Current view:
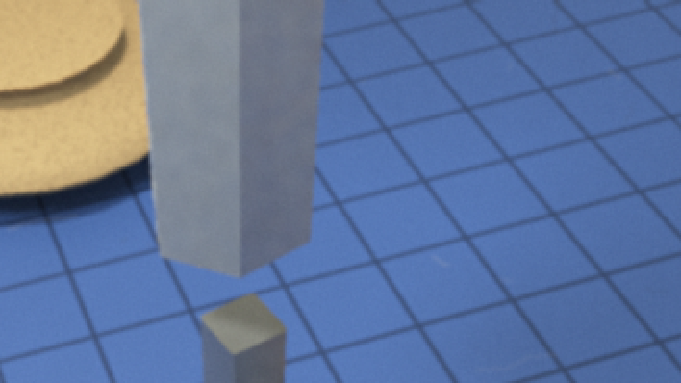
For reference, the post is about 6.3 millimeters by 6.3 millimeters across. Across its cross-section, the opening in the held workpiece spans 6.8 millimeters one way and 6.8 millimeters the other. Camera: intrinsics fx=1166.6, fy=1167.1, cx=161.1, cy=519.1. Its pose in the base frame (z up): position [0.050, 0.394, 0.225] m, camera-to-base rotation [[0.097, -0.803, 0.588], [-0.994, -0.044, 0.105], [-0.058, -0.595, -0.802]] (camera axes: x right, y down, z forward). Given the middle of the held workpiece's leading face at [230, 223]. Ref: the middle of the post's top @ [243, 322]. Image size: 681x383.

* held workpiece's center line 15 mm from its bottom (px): [228, 75]

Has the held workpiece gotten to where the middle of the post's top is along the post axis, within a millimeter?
no
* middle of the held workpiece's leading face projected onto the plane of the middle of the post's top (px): [231, 310]
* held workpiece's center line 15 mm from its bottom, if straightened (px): [228, 75]

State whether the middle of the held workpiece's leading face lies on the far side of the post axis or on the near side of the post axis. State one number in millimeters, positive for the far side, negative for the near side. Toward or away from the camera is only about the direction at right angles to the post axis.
2

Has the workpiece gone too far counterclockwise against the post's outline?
Yes

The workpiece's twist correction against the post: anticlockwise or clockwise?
The twist correction is clockwise.

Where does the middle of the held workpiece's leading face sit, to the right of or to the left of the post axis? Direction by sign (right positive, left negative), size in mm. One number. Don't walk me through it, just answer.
-1

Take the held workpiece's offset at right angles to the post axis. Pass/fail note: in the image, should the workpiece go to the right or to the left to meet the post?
To the right

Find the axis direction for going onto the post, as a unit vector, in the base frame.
[0.00, 0.00, -1.00]

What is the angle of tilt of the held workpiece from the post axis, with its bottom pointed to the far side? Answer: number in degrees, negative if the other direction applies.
0

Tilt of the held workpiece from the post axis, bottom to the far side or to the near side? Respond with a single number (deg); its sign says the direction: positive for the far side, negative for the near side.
0

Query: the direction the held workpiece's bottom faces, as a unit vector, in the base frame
[0.00, 0.00, -1.00]
